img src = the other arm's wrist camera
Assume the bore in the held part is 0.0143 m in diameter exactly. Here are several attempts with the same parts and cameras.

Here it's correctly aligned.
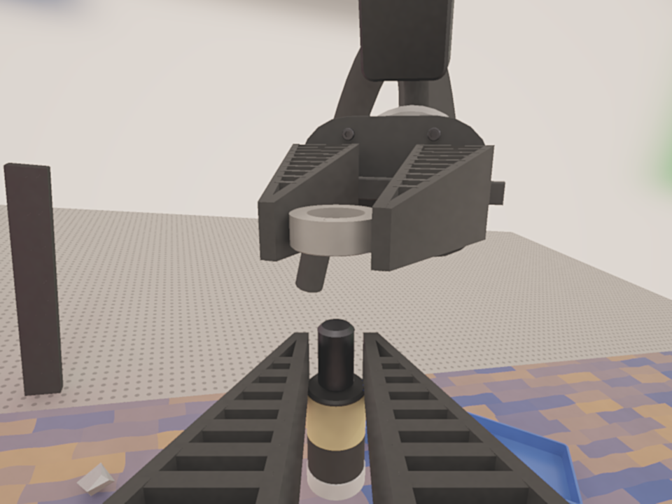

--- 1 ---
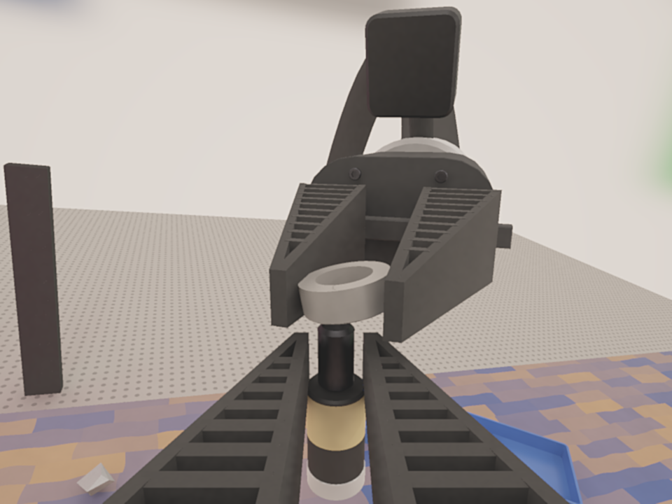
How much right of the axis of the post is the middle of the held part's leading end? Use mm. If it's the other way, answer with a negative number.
3
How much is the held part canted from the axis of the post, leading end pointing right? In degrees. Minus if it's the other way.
10
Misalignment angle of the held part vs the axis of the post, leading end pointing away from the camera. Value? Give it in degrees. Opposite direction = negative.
-3
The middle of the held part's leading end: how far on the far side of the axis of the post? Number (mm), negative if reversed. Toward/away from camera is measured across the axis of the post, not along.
-5
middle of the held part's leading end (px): (349, 305)
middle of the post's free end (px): (335, 324)

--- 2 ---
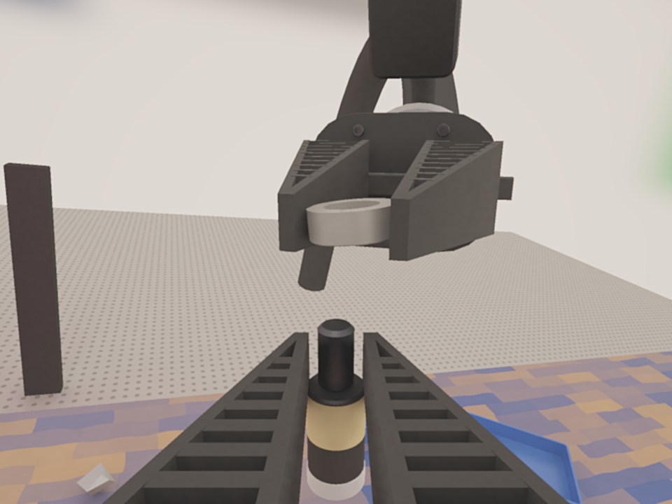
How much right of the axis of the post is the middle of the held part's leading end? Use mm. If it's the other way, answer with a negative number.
5
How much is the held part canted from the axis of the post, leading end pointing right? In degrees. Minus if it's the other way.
5
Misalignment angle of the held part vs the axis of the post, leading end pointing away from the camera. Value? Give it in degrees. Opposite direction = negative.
-2
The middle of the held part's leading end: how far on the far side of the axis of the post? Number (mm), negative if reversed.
3
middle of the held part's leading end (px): (354, 236)
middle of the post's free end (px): (335, 324)

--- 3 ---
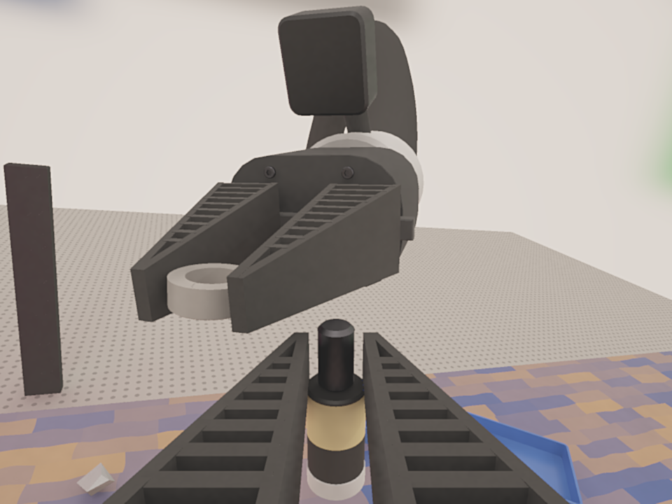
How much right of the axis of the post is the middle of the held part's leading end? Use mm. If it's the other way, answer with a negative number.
-32
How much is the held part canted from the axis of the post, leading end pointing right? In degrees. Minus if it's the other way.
-4
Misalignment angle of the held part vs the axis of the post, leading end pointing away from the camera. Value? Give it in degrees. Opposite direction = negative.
-1
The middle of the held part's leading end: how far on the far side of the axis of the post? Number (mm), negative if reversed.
8
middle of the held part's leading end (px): (213, 303)
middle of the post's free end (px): (335, 324)

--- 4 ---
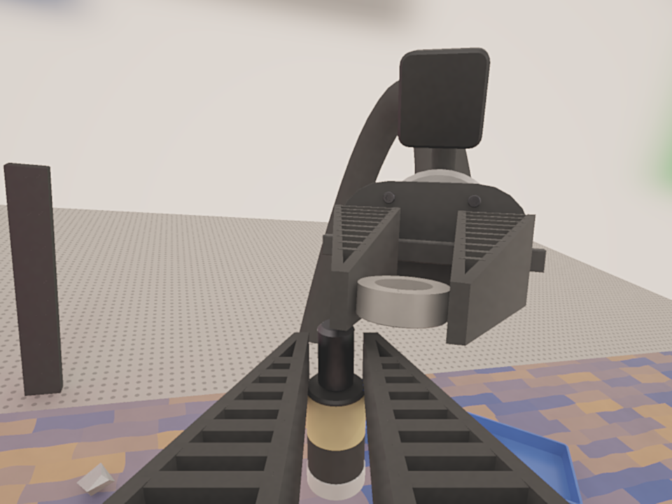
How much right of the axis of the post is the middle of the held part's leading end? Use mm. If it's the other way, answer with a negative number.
17
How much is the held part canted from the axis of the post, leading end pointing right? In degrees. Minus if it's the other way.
-2
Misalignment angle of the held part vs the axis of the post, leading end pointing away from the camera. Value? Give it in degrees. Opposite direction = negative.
-9
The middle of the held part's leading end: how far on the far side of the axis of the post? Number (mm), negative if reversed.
-3
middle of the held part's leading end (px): (401, 315)
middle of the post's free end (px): (335, 324)
